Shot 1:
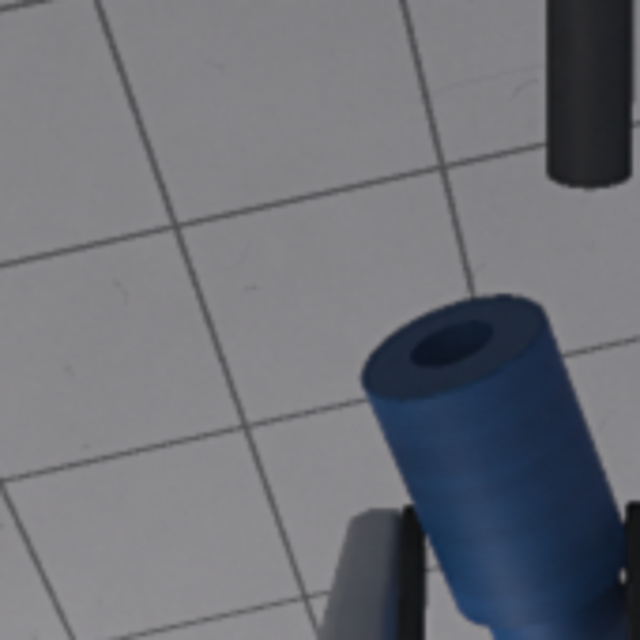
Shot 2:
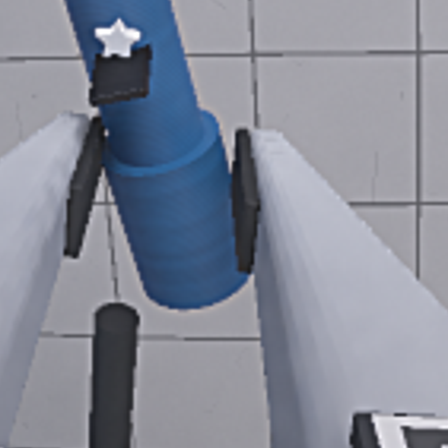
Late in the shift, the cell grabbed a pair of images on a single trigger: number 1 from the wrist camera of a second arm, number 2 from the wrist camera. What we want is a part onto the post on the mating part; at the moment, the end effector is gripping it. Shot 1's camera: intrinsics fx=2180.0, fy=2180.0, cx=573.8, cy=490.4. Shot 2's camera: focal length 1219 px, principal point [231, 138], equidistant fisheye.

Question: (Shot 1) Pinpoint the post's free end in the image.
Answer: [589, 172]
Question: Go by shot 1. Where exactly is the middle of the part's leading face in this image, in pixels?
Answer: [451, 343]
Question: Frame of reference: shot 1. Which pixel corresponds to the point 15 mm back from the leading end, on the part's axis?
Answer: [512, 494]
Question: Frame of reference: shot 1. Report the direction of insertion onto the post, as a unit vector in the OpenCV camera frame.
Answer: [0.00, -0.86, -0.51]
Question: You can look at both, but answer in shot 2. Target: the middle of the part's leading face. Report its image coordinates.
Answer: [198, 273]
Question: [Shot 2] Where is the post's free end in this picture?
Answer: [116, 317]
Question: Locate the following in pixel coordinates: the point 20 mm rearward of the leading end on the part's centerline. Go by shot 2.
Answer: [164, 158]
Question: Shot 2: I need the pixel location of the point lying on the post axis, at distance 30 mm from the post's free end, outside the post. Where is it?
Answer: [127, 152]
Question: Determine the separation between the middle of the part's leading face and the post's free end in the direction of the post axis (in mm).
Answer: 13
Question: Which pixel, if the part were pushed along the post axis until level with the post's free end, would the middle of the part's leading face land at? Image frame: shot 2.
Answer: [190, 340]
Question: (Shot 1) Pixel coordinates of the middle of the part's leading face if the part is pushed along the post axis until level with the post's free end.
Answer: [447, 192]
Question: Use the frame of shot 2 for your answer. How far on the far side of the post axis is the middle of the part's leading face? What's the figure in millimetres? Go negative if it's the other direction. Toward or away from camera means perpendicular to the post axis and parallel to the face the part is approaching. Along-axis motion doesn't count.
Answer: -4
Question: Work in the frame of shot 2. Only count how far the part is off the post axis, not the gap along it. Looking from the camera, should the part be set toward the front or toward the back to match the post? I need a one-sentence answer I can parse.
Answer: It should be set toward the back.
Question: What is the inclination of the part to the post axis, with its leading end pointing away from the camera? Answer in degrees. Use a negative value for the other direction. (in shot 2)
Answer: 0
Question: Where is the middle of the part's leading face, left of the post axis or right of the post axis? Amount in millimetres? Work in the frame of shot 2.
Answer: 11 mm right
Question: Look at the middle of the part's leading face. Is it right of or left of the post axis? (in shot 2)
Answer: right
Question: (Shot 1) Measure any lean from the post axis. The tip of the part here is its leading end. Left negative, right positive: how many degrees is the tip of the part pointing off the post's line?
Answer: -18°
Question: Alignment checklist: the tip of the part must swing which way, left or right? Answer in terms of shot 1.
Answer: right
